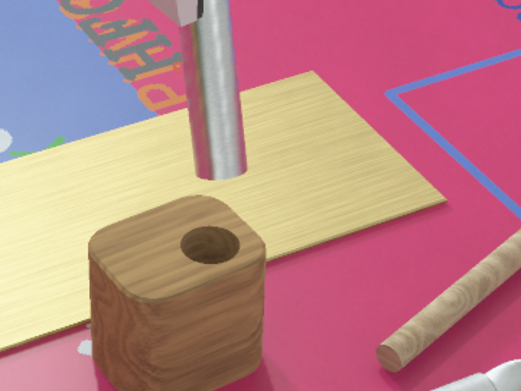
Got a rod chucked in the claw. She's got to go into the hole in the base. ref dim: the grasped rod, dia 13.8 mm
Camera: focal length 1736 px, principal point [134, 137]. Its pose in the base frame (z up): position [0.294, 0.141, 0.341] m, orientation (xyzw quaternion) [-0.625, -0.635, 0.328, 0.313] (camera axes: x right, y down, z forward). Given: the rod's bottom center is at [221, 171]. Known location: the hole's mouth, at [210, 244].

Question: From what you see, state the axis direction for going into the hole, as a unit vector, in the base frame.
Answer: [0.00, 0.00, -1.00]

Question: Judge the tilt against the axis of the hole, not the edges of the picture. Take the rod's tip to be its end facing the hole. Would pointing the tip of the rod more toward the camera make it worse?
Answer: Yes

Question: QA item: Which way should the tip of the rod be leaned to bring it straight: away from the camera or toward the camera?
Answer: The tip should be leaned 19° away from the camera.

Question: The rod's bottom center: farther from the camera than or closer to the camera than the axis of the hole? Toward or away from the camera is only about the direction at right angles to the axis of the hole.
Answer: Closer

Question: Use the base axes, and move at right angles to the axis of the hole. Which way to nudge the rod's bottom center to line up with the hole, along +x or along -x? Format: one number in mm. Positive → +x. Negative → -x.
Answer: -3

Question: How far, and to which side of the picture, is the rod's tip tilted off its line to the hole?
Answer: 7° to the right

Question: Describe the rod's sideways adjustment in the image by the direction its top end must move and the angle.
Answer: Right, 7°

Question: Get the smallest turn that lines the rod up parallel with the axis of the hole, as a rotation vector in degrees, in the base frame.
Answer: [-7, 19, 0]

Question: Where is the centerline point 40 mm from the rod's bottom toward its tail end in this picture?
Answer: [205, 22]

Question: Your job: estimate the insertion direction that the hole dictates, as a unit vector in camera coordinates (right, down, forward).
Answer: [0.01, 0.81, 0.59]

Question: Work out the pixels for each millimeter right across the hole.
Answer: 3.7

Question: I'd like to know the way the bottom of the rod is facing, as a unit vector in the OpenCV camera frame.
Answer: [0.12, 0.95, 0.29]

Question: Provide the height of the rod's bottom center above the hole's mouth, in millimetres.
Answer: 27 mm

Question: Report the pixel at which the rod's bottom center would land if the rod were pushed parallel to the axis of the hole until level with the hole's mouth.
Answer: [219, 251]
